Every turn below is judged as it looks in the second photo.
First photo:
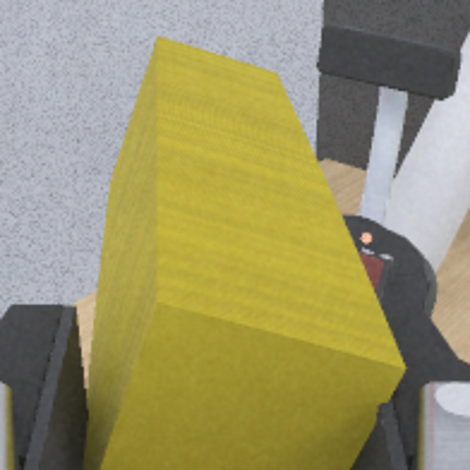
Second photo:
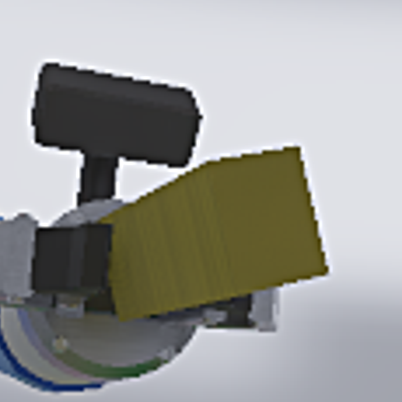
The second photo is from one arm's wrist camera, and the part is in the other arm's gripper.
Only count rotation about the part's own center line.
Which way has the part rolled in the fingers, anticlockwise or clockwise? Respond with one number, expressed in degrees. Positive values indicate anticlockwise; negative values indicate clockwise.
19
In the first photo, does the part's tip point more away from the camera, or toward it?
Away
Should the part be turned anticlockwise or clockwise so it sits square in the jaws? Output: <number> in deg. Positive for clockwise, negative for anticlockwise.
19
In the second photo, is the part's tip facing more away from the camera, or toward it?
Toward
